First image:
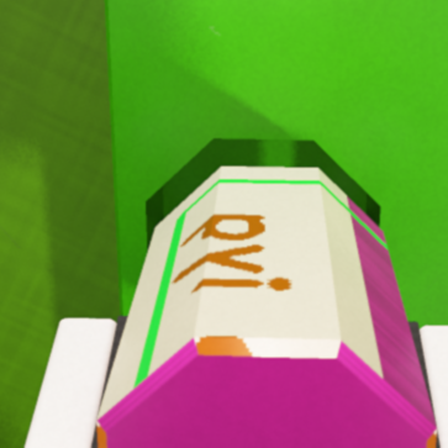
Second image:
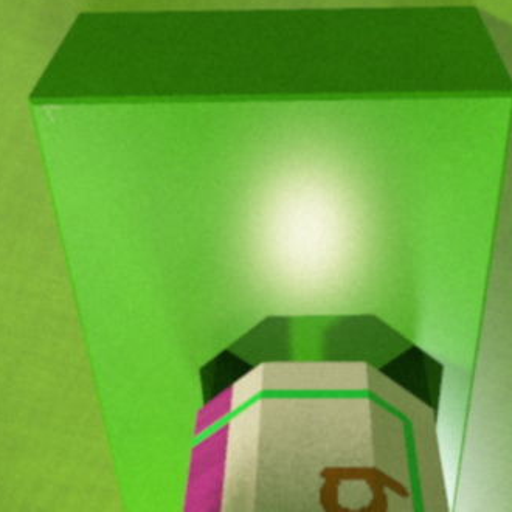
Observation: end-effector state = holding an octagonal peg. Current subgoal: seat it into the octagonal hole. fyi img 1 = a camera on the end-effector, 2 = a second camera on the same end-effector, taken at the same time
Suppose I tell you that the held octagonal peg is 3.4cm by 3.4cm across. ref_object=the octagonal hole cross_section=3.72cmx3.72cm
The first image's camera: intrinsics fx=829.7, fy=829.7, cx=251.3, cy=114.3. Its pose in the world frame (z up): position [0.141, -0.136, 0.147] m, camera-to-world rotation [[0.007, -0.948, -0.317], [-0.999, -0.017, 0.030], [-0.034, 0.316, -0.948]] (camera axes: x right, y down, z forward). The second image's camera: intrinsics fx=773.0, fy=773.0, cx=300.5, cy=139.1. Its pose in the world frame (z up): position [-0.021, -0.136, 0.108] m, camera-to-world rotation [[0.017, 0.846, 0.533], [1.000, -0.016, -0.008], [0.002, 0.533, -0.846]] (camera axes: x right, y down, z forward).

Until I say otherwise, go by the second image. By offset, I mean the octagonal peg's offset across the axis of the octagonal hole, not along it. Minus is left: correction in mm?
1.1 mm
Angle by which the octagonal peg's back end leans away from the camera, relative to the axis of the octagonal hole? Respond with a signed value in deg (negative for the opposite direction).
0.0
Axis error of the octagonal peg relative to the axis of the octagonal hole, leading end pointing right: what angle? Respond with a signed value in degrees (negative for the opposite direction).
0.4
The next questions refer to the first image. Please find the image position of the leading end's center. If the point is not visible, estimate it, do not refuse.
[268, 267]
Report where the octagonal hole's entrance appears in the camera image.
[262, 247]
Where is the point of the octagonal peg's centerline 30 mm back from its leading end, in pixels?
[266, 390]
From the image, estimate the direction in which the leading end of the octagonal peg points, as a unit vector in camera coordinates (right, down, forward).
[0.03, -0.32, 0.95]
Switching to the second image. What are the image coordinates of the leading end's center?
[315, 434]
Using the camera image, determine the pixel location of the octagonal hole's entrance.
[321, 400]
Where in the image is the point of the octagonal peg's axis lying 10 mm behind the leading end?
[315, 495]
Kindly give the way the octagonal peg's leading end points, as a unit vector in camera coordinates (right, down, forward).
[0.01, -0.53, 0.85]
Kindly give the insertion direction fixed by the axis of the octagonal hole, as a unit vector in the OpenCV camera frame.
[0.00, -0.53, 0.85]
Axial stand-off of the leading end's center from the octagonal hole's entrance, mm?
6.2 mm
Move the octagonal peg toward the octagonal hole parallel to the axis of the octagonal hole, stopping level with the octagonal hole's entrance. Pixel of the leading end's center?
[314, 400]
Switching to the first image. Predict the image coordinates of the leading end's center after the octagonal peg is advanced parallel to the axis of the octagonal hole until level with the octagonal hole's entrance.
[268, 248]
